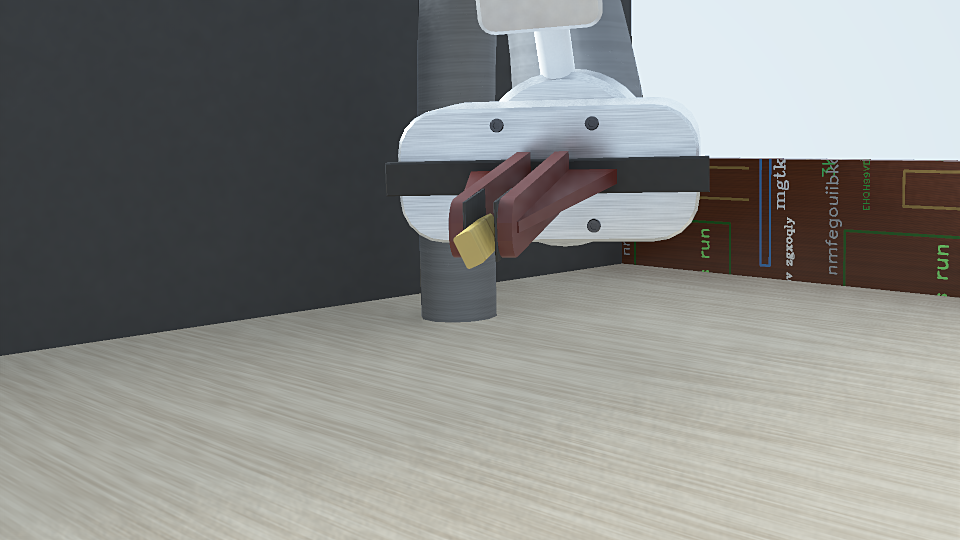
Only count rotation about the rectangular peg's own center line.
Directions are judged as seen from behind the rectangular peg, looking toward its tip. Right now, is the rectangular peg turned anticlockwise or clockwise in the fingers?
Clockwise
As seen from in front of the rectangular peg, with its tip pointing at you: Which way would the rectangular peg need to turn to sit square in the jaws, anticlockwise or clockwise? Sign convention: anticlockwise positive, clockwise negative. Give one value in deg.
-25
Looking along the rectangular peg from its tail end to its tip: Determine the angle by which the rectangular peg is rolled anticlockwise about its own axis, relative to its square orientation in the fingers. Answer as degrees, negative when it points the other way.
-25
